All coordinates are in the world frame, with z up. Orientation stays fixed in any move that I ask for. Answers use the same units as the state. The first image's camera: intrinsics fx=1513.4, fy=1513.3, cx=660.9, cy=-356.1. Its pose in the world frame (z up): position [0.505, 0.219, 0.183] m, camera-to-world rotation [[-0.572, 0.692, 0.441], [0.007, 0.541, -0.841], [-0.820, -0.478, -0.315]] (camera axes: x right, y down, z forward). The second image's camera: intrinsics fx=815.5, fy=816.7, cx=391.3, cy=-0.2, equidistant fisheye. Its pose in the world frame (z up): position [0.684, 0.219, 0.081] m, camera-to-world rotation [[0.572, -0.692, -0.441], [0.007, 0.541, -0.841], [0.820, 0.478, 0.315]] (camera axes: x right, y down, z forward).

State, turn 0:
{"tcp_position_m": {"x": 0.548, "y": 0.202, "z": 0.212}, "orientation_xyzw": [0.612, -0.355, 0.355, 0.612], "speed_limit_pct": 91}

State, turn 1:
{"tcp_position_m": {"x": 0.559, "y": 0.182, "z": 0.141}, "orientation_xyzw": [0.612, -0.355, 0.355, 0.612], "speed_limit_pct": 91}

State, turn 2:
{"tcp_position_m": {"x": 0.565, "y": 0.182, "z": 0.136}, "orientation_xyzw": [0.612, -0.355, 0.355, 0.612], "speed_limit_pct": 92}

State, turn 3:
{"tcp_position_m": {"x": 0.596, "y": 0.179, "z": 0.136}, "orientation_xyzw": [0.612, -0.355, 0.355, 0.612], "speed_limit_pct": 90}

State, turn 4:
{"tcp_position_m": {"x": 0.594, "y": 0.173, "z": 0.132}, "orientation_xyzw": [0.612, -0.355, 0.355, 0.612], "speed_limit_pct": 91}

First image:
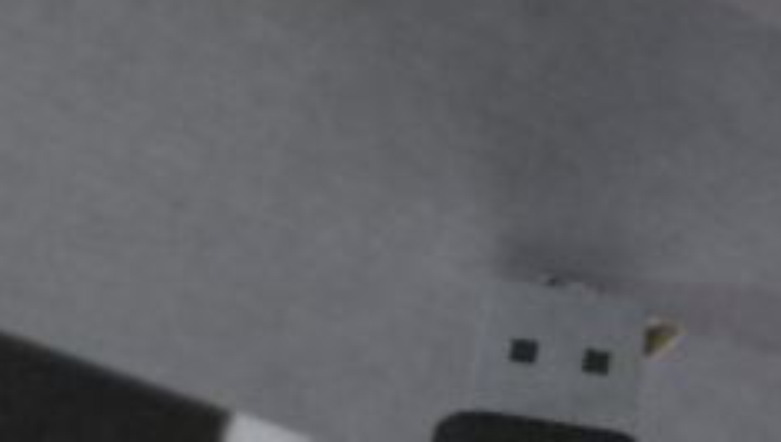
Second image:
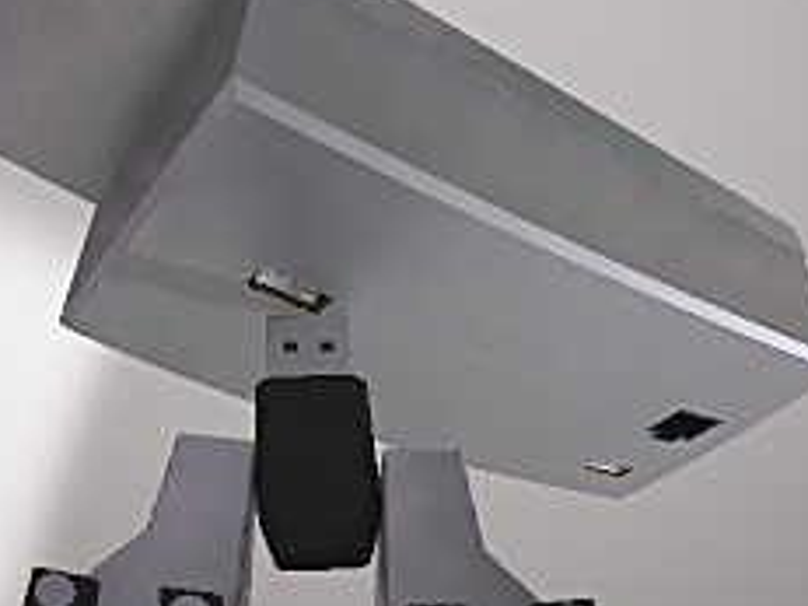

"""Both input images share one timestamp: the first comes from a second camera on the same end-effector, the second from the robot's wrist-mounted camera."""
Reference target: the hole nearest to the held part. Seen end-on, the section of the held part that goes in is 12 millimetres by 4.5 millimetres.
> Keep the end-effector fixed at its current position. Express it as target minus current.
{"x": 0.000, "y": 0.000, "z": 0.000}
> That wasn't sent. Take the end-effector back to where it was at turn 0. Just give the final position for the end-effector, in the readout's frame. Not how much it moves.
{"x": 0.548, "y": 0.202, "z": 0.212}
